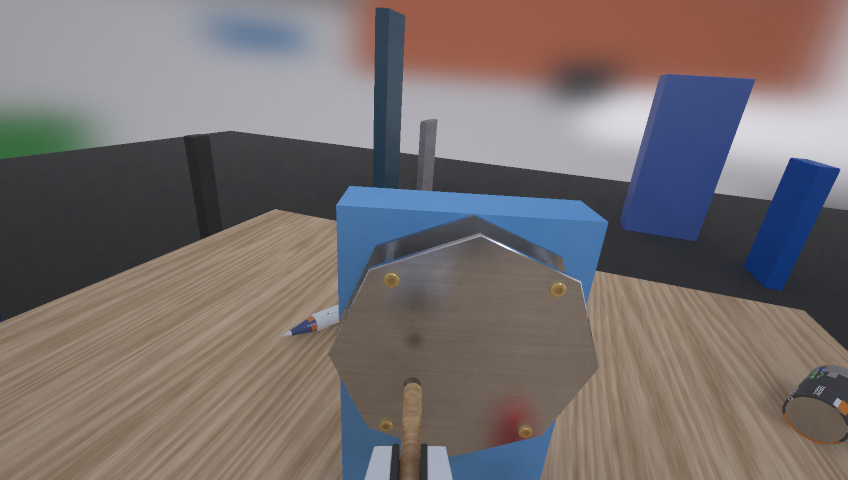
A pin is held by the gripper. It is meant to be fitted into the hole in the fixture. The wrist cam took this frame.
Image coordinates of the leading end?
(412, 389)

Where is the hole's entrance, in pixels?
(412, 383)

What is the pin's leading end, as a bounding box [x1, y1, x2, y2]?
[404, 382, 421, 395]

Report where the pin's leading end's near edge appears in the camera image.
(413, 382)

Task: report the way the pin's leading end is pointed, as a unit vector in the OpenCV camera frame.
[0.00, -0.39, 0.92]

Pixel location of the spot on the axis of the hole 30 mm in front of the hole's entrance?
(409, 450)

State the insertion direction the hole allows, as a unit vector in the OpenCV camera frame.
[0.00, -0.39, 0.92]

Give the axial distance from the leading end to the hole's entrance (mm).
14

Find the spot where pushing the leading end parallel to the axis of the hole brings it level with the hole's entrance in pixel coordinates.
(413, 362)

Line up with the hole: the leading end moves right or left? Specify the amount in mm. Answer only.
0 mm

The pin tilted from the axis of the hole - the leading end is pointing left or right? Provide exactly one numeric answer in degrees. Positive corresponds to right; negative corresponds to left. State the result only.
0

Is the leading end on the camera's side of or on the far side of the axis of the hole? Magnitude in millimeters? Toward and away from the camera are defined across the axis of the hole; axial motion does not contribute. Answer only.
10 mm to the camera's side

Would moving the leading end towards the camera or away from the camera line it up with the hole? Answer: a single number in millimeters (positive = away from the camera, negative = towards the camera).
10
